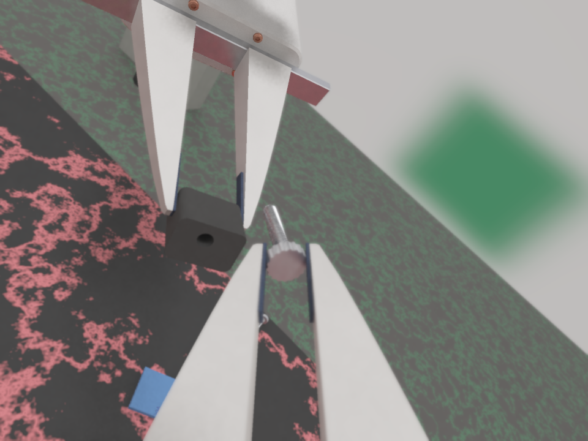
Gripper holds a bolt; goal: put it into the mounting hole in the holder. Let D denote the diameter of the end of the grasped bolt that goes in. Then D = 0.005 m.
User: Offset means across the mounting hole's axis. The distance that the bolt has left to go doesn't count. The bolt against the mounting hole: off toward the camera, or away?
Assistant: toward the camera
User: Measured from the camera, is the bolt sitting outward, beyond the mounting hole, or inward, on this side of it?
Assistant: Inward
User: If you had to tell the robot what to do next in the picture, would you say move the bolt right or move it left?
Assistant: I'd say move it left.
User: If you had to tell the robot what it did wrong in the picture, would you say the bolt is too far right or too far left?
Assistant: I'd say it's too far right.
